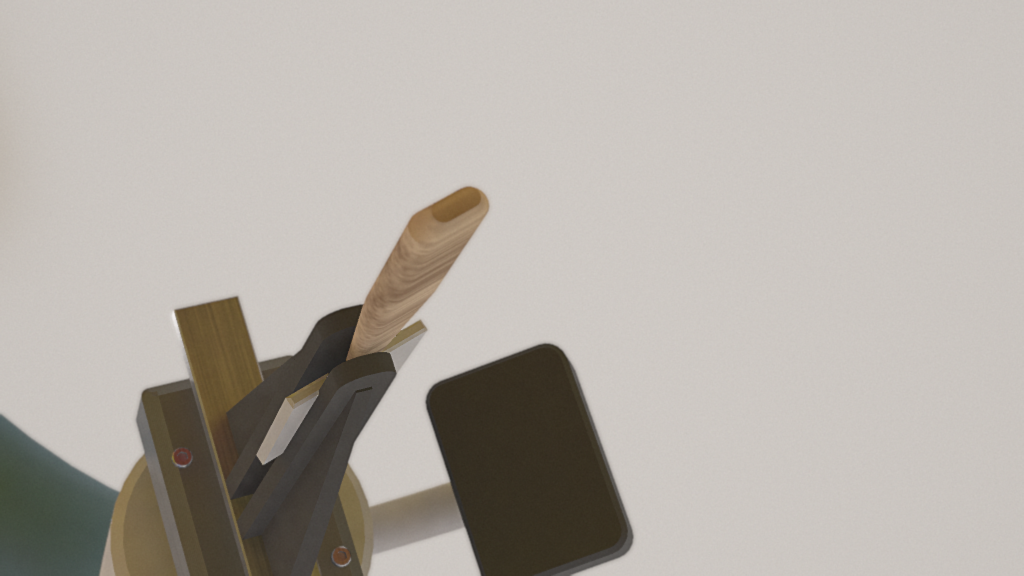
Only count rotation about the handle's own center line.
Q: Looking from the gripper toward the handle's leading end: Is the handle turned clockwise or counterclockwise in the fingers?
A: Clockwise
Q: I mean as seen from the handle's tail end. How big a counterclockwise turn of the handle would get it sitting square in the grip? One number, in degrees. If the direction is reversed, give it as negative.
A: +17
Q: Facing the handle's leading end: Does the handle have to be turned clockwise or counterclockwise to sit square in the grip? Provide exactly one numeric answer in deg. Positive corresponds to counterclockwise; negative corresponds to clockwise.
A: -17
